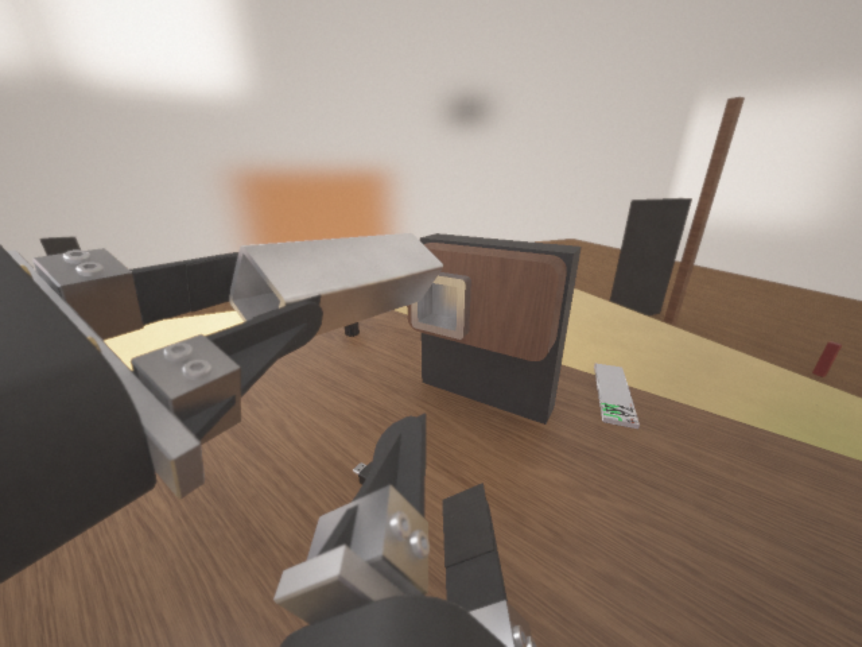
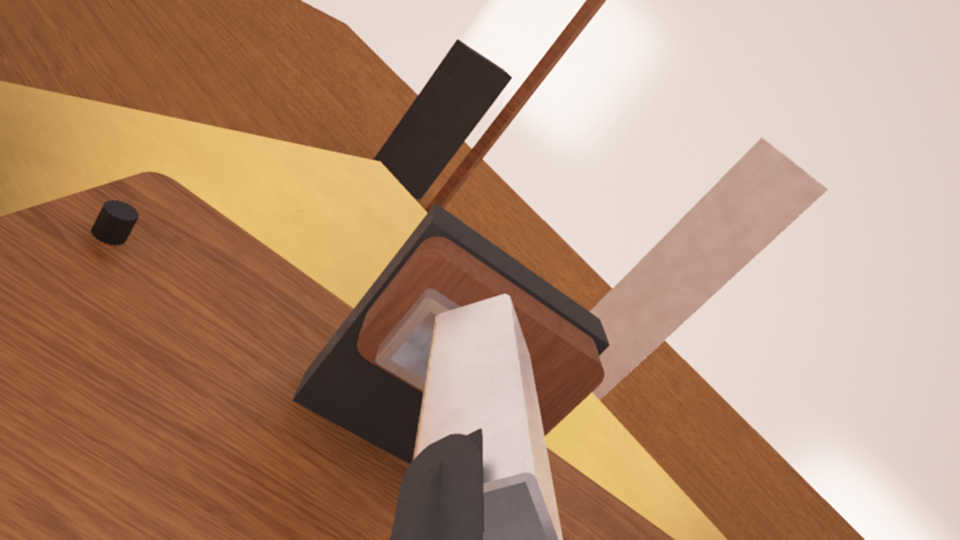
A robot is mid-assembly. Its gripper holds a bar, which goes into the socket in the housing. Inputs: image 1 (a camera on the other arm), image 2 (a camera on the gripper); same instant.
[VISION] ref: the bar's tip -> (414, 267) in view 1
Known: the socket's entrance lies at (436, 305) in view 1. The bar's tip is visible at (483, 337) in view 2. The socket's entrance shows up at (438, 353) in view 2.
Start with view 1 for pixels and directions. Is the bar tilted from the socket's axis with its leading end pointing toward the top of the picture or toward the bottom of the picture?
down
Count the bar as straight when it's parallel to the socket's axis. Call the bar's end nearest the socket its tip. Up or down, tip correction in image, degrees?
Up 6°
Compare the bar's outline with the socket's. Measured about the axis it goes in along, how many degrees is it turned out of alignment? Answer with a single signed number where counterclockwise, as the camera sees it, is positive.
-34 degrees
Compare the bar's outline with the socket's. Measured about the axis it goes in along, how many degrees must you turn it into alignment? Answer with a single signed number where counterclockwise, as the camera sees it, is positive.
+34 degrees
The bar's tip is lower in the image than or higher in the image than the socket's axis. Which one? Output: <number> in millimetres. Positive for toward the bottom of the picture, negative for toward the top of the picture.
-27.5
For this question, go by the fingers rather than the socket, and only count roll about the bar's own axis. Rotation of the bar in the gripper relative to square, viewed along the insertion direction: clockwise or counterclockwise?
Clockwise
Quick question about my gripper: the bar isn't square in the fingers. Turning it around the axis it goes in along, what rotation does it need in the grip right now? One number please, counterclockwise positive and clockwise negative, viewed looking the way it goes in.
14°
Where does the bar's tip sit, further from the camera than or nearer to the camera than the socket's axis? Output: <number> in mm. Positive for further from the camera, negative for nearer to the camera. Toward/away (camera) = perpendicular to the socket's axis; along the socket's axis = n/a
-16.5
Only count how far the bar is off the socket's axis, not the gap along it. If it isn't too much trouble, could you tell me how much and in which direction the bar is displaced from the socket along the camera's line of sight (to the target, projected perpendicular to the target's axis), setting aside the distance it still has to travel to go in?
16.5 mm toward the camera
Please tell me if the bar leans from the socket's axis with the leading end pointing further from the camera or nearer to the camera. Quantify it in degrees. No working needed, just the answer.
1° nearer
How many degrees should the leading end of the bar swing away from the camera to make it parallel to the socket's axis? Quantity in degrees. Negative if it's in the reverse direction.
+1
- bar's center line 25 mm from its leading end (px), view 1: (386, 273)
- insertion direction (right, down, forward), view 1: [0.52, -0.34, 0.78]
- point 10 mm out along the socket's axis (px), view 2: (437, 367)
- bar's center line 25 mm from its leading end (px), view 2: (484, 370)
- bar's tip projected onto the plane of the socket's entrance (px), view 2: (482, 304)
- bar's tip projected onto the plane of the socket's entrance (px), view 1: (436, 259)
